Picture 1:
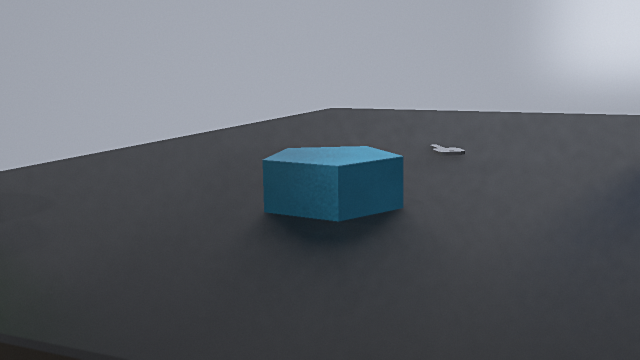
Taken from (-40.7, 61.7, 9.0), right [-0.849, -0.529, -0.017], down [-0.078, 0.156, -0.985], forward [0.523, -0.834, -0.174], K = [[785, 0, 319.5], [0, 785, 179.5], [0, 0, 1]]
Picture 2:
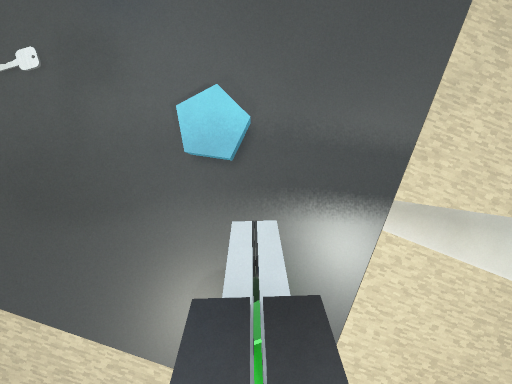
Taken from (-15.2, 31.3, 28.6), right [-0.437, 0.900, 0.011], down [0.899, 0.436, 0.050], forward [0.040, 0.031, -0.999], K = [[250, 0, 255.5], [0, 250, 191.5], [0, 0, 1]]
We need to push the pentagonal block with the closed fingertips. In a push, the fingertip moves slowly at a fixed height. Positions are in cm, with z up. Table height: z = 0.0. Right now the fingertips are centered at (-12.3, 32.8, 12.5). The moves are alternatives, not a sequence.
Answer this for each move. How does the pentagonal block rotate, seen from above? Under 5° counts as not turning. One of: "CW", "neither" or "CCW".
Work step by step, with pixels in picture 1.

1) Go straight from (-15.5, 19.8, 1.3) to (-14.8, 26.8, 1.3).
Center of mass: (331, 180)
Path: (334, 165) to (260, 182)
Looking along the push, its line passes 3.4 cm right of the center of mass.
Pushing on the right turns it counterclockwise.
Answer: CCW

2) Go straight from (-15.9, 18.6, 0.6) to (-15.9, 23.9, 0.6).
Center of mass: (331, 180)
Path: (350, 173) to (304, 187)
Looking along the push, its line passes 2.6 cm right of the center of mass.
Pushing on the right turns it counterclockwise.
Answer: CCW
